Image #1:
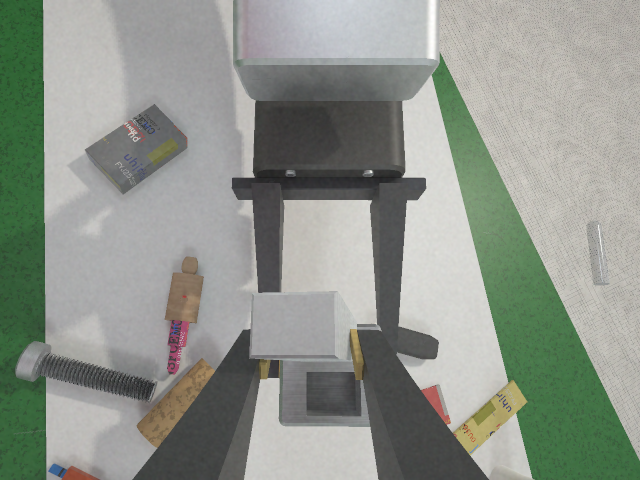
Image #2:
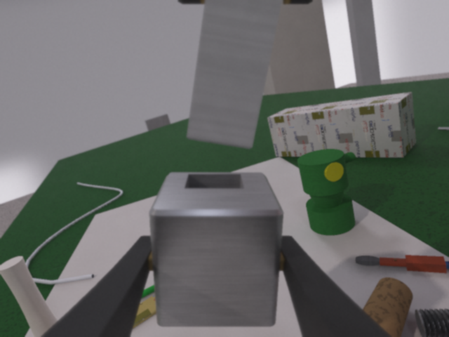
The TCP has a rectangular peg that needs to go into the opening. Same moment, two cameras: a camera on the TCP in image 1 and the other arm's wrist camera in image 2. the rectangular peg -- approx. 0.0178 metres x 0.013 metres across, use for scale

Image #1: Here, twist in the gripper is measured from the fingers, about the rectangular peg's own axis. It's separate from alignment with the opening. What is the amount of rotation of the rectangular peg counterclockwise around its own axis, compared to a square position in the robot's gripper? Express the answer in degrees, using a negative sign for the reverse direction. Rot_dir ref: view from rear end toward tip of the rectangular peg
0
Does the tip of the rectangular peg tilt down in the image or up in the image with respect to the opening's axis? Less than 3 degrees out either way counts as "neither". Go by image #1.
neither
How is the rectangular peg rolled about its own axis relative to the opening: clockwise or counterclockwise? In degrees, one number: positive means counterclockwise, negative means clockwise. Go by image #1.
0
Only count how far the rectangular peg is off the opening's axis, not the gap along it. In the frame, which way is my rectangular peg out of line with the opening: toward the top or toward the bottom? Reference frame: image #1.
top
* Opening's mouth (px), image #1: (333, 393)
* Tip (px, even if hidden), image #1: (331, 341)
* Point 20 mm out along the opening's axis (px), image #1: (336, 397)
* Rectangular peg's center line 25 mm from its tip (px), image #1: (321, 337)
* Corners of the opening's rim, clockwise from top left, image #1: (306, 371), (360, 372), (361, 416), (306, 416)
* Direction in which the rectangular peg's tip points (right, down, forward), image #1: [0.17, 0.28, 0.95]
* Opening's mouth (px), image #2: (214, 180)
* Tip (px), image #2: (218, 139)
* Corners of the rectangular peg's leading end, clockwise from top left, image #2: (192, 131), (245, 139), (249, 148), (188, 139)
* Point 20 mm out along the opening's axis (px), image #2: (214, 126)
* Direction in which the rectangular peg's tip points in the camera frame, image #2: [-0.16, 0.94, 0.29]
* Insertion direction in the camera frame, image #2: [0.00, 0.96, 0.29]
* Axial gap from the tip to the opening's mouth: 19 mm
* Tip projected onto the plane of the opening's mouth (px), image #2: (218, 200)
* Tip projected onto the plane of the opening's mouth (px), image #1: (329, 344)
